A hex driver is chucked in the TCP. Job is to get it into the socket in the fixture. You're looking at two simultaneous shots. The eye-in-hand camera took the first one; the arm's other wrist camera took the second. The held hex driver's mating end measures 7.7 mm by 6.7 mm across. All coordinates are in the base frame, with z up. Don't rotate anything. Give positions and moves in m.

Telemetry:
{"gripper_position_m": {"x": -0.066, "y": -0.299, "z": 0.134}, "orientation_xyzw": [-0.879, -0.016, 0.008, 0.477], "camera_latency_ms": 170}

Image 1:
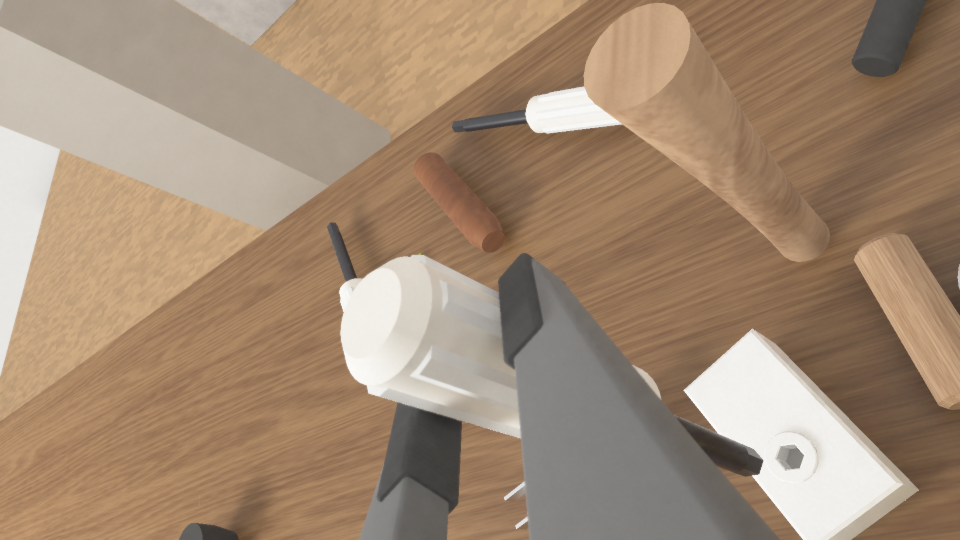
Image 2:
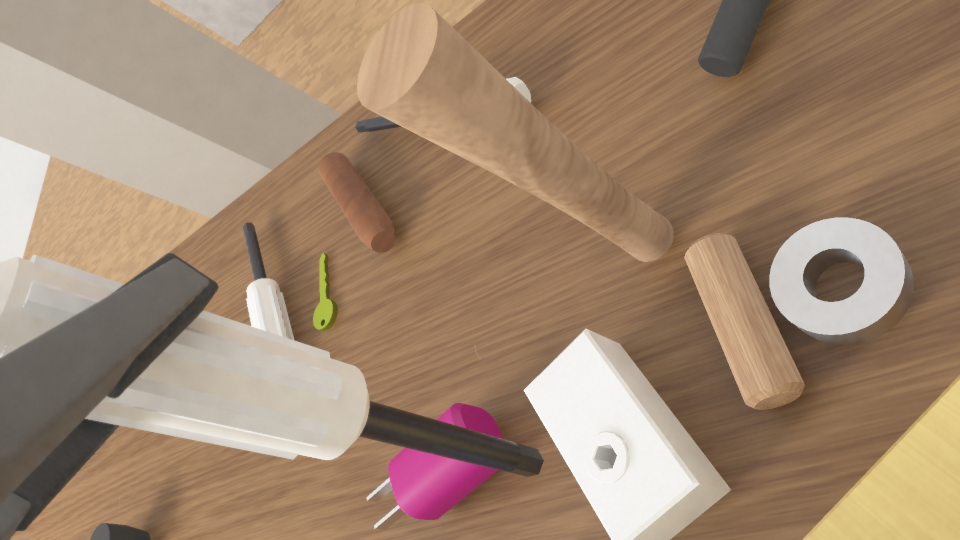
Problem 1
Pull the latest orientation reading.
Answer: [-0.879, -0.016, 0.008, 0.477]
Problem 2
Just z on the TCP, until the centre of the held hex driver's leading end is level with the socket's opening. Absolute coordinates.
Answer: {"x": -0.066, "y": -0.299, "z": 0.095}
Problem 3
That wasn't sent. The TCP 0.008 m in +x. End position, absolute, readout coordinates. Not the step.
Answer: {"x": -0.058, "y": -0.299, "z": 0.134}
